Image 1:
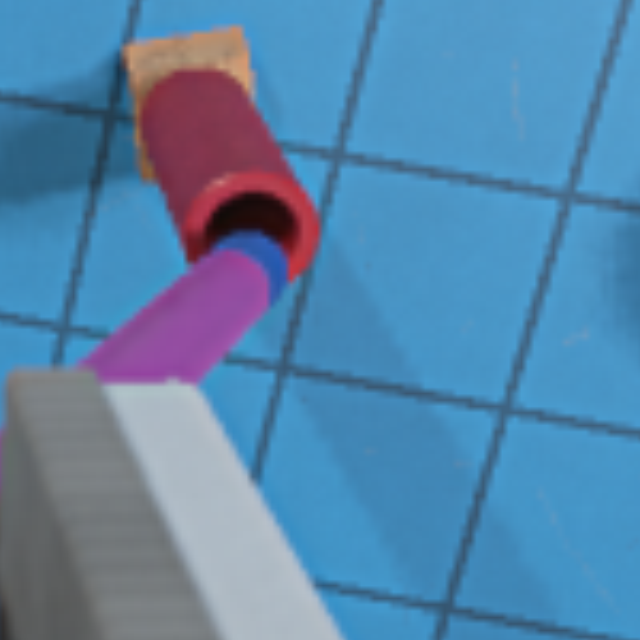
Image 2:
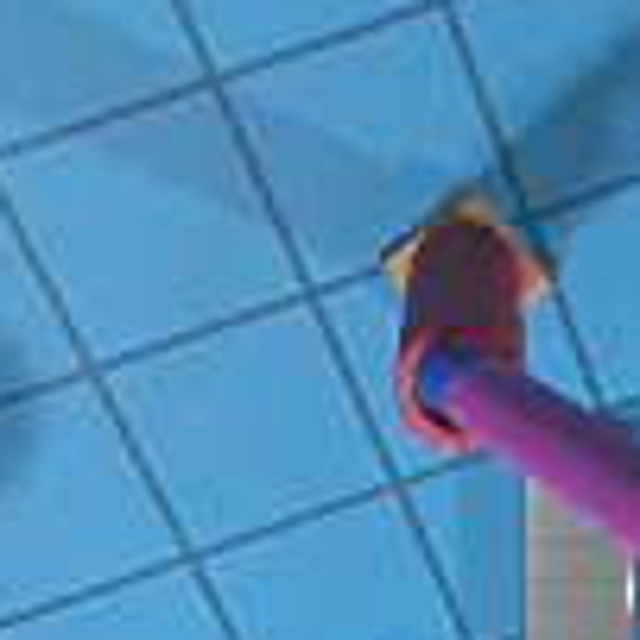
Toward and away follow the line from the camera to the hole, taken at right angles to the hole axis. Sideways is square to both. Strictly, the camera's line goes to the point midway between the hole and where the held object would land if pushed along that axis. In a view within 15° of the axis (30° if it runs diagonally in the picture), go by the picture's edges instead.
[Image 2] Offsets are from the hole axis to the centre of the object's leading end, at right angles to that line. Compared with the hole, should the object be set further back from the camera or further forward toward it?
Further back

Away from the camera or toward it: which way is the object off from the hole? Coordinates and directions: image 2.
toward

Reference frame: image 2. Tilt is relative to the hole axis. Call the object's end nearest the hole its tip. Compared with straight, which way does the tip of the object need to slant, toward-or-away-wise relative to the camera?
Toward the camera

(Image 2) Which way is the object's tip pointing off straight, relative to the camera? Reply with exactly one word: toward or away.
away

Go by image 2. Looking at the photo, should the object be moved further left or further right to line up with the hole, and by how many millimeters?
Further right, 1.7 mm

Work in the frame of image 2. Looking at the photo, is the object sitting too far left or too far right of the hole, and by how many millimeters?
Too far left, 1.7 mm

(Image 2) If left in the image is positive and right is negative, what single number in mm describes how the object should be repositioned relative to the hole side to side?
-1.7 mm

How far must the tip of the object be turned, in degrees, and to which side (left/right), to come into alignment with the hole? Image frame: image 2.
21 degrees, right

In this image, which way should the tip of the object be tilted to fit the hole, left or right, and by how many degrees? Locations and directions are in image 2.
Right, 21 degrees
